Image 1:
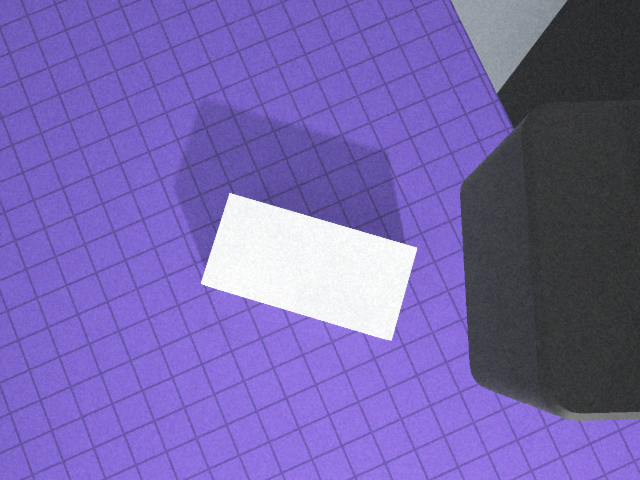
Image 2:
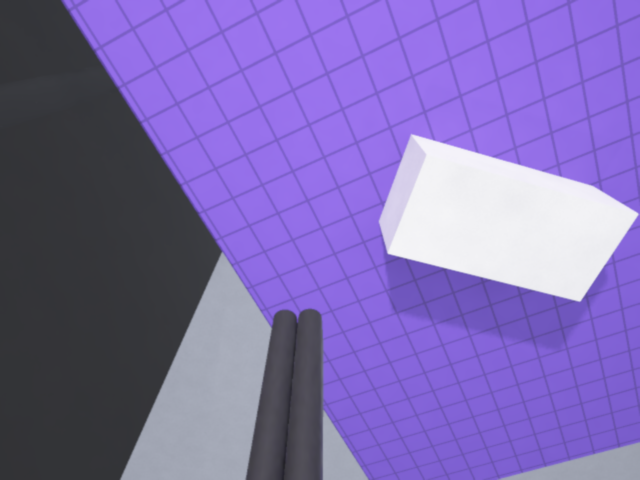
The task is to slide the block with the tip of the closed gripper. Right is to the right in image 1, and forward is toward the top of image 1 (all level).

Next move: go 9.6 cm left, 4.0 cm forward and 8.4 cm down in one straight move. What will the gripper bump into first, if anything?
Nothing
